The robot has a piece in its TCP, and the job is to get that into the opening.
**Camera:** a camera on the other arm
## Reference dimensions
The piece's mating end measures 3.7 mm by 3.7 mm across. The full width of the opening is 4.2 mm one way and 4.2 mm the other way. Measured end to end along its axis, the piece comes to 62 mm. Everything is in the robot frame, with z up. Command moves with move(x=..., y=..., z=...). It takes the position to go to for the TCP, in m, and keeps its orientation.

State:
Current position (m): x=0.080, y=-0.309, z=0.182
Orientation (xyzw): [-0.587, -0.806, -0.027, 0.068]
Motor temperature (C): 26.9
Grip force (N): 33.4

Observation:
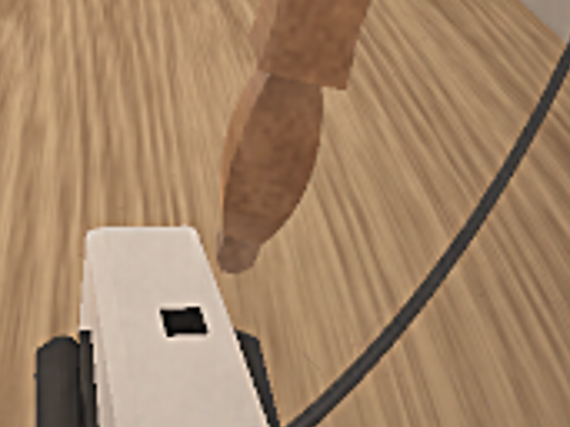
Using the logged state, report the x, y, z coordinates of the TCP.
x=0.080, y=-0.309, z=0.182
